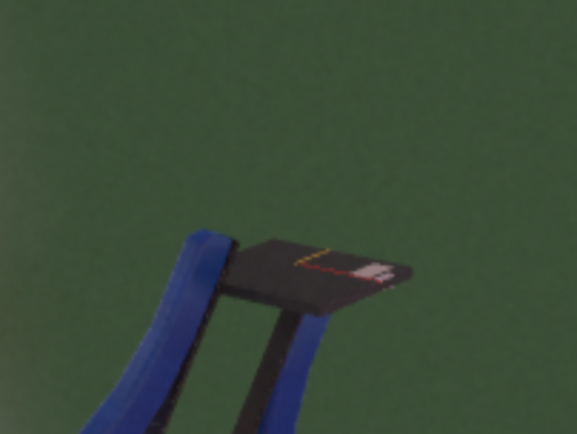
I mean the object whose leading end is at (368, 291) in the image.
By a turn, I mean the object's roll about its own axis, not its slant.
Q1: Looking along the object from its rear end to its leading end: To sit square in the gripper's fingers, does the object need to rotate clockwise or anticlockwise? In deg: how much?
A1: 26 degrees anticlockwise
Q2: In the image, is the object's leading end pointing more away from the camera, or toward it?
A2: Toward
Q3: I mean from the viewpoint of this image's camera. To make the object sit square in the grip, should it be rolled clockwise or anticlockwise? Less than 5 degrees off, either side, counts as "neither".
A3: Clockwise
